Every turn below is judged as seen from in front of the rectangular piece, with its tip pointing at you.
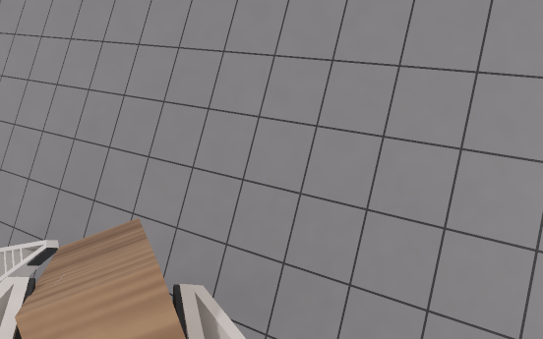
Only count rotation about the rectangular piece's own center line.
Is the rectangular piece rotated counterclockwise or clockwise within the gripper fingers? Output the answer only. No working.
clockwise
